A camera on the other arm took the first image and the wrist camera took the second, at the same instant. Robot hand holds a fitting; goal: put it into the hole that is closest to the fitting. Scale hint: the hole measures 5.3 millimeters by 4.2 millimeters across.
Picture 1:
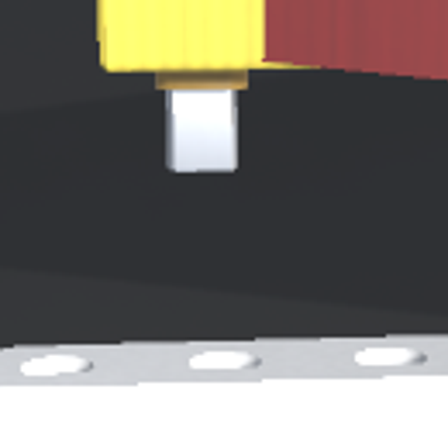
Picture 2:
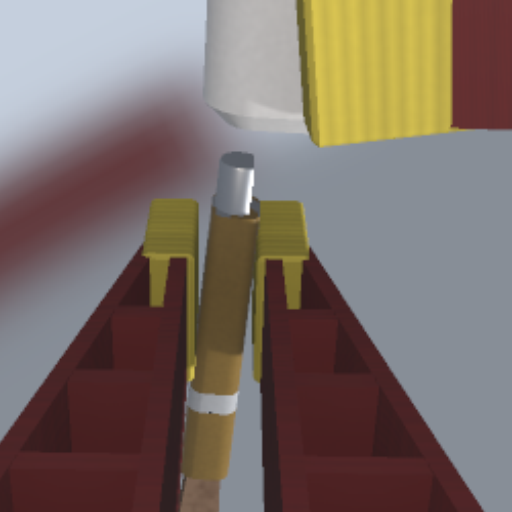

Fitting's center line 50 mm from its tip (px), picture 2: (200, 493)
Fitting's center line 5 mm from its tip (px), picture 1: (201, 98)
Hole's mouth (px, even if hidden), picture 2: (280, 49)
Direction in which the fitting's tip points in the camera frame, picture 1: [0.01, 0.96, 0.26]
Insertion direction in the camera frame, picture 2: [0.06, -0.89, -0.46]
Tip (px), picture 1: (202, 169)
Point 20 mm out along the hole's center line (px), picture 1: (220, 84)

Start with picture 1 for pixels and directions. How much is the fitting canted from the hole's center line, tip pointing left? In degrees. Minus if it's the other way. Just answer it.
0
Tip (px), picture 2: (241, 160)

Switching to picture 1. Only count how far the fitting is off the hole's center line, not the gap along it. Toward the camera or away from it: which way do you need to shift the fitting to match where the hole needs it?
Toward

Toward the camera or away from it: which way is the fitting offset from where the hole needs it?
Away

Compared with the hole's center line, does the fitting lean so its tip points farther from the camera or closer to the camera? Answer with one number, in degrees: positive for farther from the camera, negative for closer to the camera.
-3
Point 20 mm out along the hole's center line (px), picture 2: (266, 216)
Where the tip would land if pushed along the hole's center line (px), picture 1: (206, 350)
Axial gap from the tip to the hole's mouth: 1.36 cm

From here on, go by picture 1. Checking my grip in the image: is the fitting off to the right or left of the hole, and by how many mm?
Left, 1.4 mm

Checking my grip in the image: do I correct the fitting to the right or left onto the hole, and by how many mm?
Right, 1.4 mm
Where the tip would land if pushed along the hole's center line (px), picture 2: (249, 44)

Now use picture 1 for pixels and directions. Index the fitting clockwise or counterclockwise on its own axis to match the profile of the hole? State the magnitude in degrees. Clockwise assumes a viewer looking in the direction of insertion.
0°
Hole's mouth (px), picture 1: (225, 362)

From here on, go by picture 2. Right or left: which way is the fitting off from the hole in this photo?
It's off to the left.

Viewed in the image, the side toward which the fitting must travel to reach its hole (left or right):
Right

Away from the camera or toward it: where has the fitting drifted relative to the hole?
Away from it

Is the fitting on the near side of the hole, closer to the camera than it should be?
No
